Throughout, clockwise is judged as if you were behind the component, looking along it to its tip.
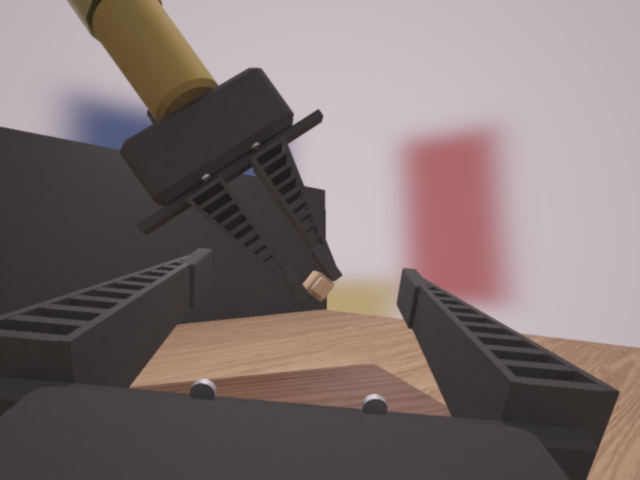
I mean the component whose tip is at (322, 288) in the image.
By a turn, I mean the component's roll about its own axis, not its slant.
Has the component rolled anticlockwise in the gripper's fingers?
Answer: No
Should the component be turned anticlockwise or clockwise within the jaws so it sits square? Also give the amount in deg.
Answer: Anticlockwise, 15.5 degrees
